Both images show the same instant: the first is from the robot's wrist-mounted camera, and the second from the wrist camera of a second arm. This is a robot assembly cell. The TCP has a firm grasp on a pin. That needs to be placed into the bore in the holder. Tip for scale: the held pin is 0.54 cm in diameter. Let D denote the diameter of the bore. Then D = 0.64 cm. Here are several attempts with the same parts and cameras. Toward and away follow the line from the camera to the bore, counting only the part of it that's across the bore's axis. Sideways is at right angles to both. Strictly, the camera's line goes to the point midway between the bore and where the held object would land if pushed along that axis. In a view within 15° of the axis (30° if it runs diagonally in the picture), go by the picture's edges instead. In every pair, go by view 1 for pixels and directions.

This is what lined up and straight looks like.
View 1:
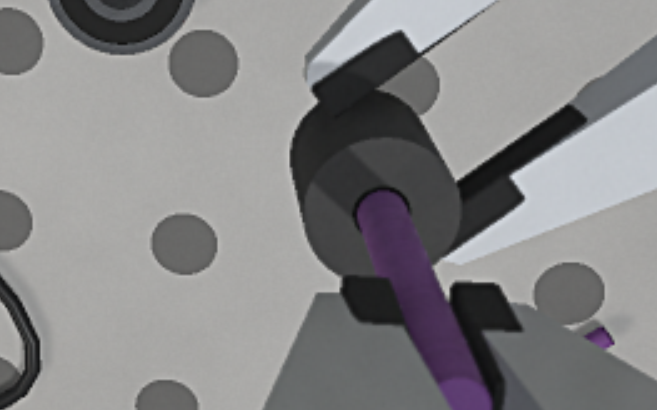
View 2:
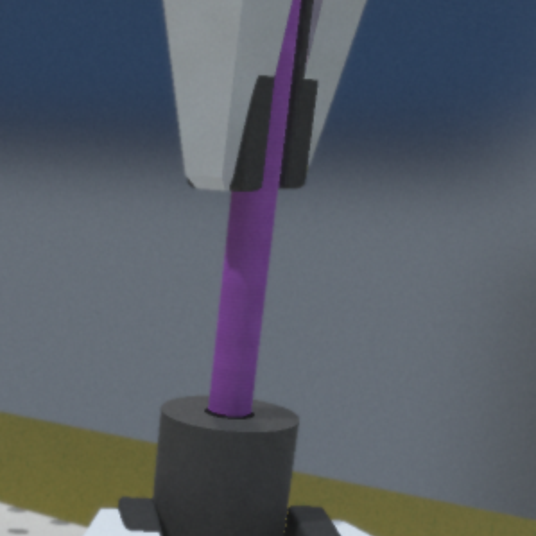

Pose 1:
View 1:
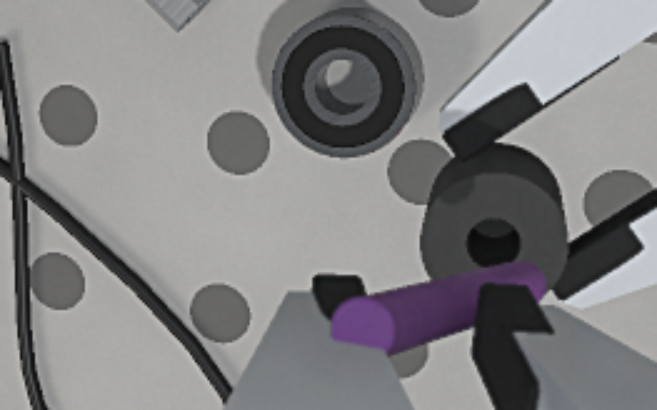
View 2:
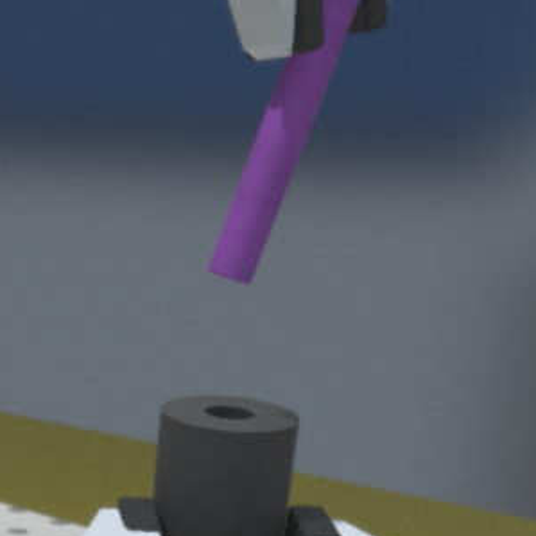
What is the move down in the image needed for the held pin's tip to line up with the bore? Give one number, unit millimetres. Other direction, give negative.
-0.5

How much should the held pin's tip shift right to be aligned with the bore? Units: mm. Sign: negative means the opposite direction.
-3.2
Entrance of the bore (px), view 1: [493, 244]
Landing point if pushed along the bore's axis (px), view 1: [520, 249]
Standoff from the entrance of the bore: 17.2 mm
